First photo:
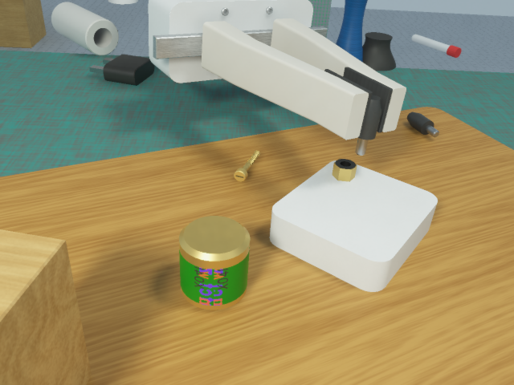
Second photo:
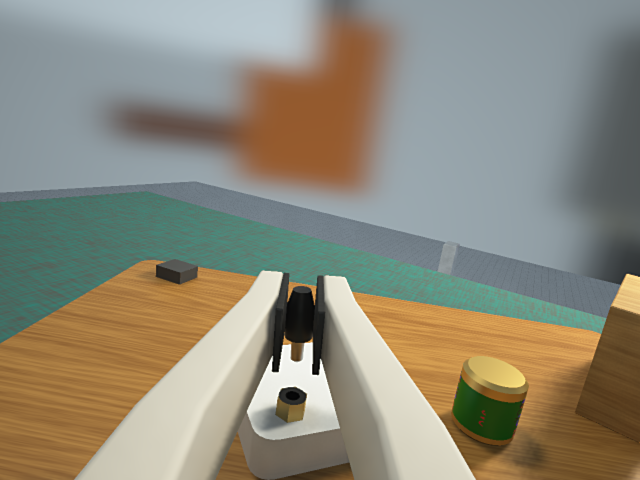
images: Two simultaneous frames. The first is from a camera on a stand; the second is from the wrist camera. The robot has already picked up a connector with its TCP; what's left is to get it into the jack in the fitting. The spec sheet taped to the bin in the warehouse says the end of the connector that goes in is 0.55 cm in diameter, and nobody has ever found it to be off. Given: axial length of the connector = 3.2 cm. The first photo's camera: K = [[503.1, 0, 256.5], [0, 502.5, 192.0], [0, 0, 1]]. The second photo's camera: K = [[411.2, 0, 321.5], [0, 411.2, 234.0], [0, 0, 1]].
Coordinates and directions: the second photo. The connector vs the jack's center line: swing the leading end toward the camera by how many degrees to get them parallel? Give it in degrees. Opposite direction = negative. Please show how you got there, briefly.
Leading end at x=296, y=359
30 mm back along its center line: x=301, y=293
If it were straight, that would be at x=305, y=293
The difference has a component of 0.0 px toward the camera
At about 0.97 px/mm, that's 0.0 / 0.97 = 0.0 mm
Its tail end leans asin(0.0 / 30) = 0° that way
=> 0
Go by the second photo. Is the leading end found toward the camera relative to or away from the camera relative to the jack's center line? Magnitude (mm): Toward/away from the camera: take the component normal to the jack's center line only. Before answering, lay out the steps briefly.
The second photo: leading end at x=296, y=359, jack at x=292, y=395
The first photo: leading end at x=359, y=153, jack at x=345, y=164
Let g be the gap along the axis, d the offset away from the second photo's camera, and s the offset to the right in the second photo
s ≈ -0.4 mm
In the second photo it looks 14.1 mm out along the axis: 0.81 g + 0.59 d = 14.1
In the first photo it looks 6.5 mm out along the axis: 0.88 g - 0.35 d - 0.33 s = 6.5
Solving: g = 10.8 mm, d = 9.0 mm
=> 9.0 mm away
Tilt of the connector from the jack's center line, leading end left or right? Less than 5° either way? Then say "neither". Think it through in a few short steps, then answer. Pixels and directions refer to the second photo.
Leading end at x=296, y=359
30 mm back along its center line: x=301, y=293
If it were straight, that would be at x=305, y=293
The difference has a component of 3.7 px left
At about 2.49 px/mm, that's 3.7 / 2.49 = 1.5 mm
Its tail end leans asin(1.5 / 30) = 3° that way, so its leading end points right
=> neither
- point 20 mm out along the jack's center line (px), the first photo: x=351, y=131
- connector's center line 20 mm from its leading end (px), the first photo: x=368, y=119
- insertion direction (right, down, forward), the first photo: [-0.06, 0.84, 0.55]
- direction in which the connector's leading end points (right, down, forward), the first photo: [-0.10, 0.85, 0.52]
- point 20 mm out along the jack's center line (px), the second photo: x=298, y=351
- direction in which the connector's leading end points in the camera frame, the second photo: [-0.09, 0.96, 0.25]
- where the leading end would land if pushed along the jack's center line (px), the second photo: x=293, y=382
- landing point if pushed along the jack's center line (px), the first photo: x=356, y=171
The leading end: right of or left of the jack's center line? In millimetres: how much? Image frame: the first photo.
6.6 mm right
